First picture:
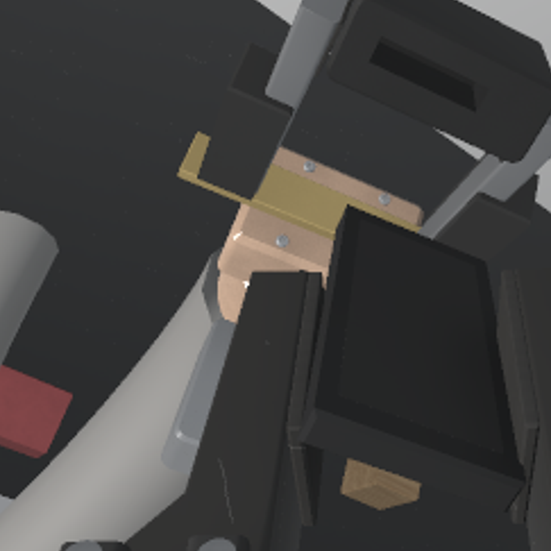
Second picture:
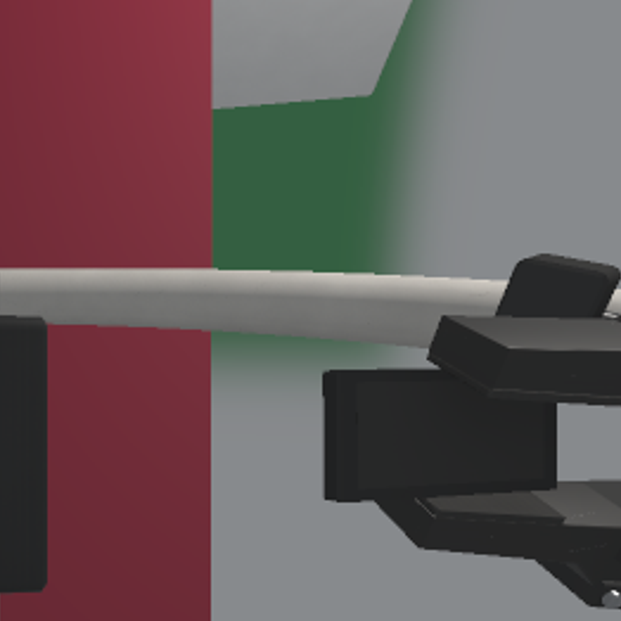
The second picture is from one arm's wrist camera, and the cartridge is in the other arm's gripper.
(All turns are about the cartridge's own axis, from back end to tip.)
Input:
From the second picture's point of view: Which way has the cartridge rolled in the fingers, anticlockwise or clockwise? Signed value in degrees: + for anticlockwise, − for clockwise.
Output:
25
